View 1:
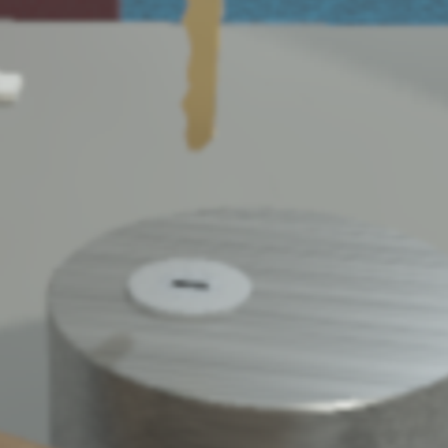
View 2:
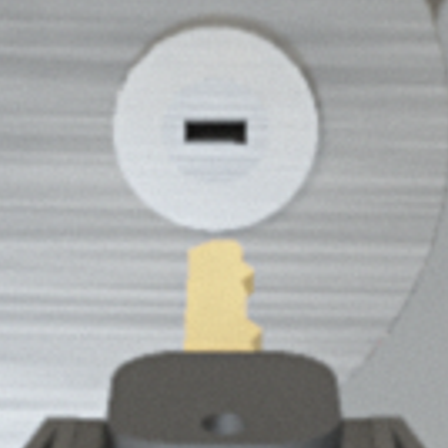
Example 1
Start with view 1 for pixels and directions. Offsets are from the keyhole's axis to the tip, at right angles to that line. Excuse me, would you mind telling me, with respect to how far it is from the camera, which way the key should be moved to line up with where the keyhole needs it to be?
Nearer the camera
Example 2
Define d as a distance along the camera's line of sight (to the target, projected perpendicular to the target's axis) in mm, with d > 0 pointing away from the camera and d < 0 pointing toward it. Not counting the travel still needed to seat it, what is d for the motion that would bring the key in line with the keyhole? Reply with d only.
-7
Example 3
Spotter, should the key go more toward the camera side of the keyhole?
Yes
